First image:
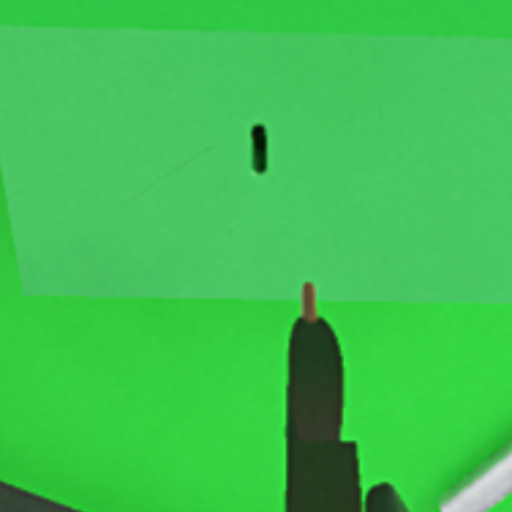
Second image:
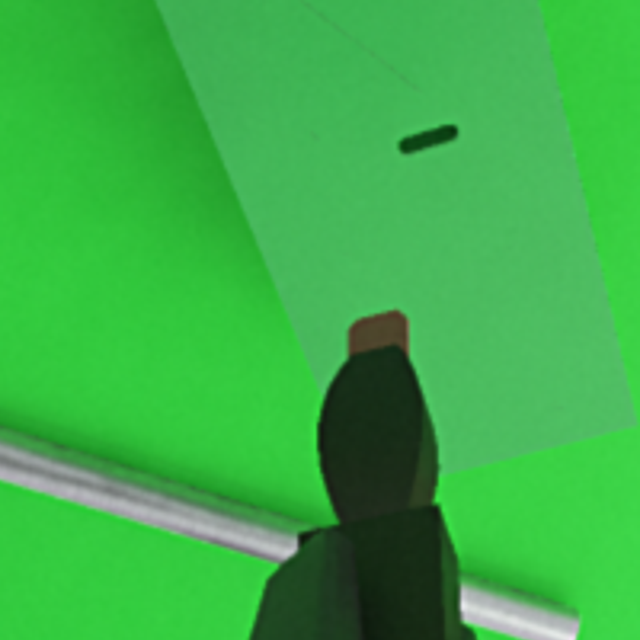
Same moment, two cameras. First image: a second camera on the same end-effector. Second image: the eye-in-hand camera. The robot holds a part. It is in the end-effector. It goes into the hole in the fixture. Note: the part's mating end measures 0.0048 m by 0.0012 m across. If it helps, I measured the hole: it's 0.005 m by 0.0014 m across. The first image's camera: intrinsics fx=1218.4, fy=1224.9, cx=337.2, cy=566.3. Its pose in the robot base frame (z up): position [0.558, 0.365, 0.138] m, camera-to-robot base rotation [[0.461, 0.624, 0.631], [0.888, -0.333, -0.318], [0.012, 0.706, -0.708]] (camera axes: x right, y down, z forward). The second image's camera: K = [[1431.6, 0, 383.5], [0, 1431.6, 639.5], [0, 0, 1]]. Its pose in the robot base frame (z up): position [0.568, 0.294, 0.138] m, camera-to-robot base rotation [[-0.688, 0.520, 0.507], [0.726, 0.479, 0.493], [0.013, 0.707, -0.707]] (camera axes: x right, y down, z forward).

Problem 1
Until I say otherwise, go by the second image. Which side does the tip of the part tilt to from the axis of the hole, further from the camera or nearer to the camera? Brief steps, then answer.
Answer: If it were straight, the part would be seen about 32° from end-on
It's seen about 35° from end-on
Its tail end leans 35 - 32 = 3° further from the camera, so its tip points nearer to the camera
Answer: Nearer
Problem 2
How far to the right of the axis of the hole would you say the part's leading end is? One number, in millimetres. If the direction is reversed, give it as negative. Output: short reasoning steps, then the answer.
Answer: Tip at [377, 319], hole at [428, 140]
Gap along the axis ≈ 16.2 mm
Pushed straight in, it lands at [375, 212]
Its miss has a component of 55.4 px to the left
Scale that way ≈ 12.21 px/mm
Offset = 55.4 / 12.21 = 4.5 mm
Answer: -4.5
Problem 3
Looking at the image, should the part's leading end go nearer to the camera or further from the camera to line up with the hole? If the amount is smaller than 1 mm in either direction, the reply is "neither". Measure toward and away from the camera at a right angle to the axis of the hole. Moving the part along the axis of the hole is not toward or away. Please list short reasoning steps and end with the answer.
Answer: The second image: tip at [377, 319], hole at [428, 140]
The first image: tip at [307, 299], hole at [258, 150]
Let g be the gap along the axis, d the offset away from the second image's camera, and s the offset to the right in the second image
s ≈ -4.5 mm
In the second image it looks 12.4 mm out along the axis: 0.44 g + 0.9 d + 0.04 s = 12.4
In the first image it looks 5.2 mm across the axis (right is positive): 0.99 d + 0.17 s = 5.2
Solving: g = 16.3 mm, d = 6.0 mm
Answer: Nearer
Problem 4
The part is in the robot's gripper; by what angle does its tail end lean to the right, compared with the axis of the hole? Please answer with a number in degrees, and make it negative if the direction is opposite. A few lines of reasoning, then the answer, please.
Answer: Tip at [377, 319]
30 mm back along its center line: [379, 606]
If it were straight, that would be at [383, 590]
The difference has a component of 5.1 px to the left
At about 16.39 px/mm, that's 5.1 / 16.39 = 0.3 mm
Its tail end leans asin(0.3 / 30) = 1° that way, so its tip points to the right
Answer: -1
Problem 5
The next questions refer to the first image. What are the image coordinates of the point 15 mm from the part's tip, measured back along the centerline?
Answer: [314, 406]
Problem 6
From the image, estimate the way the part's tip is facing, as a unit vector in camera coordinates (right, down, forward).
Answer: [-0.05, -0.72, 0.69]
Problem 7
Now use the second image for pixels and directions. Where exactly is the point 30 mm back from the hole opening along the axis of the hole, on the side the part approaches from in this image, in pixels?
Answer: [444, 350]
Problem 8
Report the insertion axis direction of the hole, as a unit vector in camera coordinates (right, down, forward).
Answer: [-0.01, -0.71, 0.71]
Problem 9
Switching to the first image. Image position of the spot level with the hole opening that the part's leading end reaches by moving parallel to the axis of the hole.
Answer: [308, 208]
